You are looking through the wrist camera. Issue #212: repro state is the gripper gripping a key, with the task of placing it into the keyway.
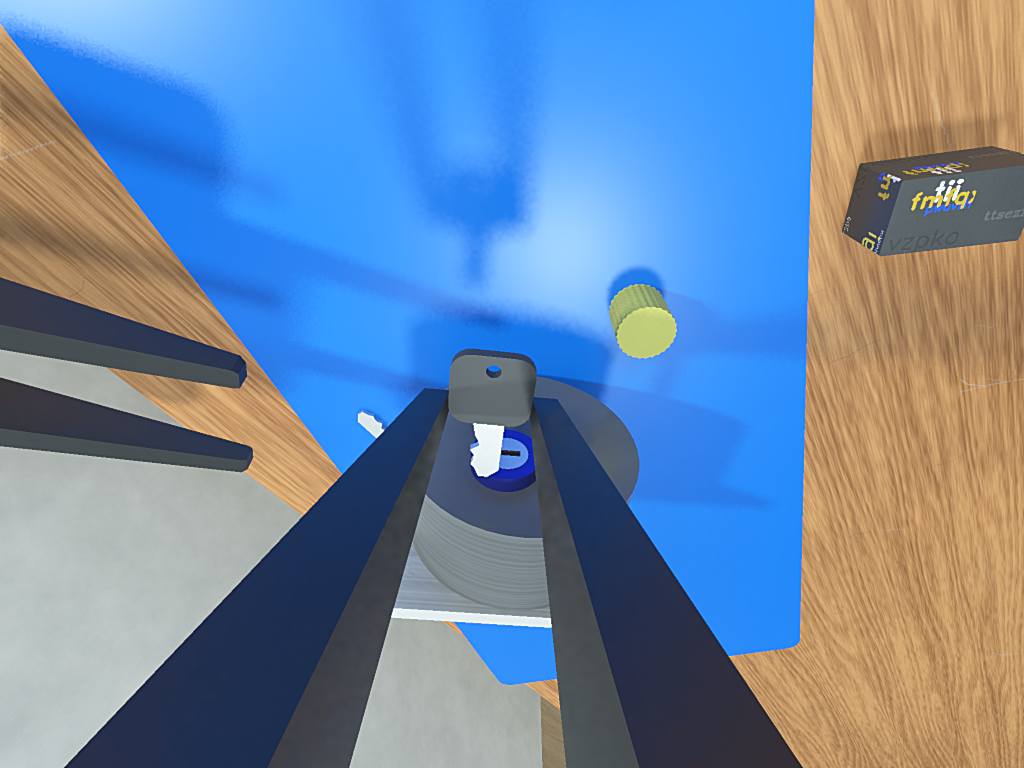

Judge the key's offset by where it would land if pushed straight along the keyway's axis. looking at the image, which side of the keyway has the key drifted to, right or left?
left
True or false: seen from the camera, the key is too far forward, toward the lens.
True
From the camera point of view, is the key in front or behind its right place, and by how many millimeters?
In front, 17 mm
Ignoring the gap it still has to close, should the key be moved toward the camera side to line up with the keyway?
No
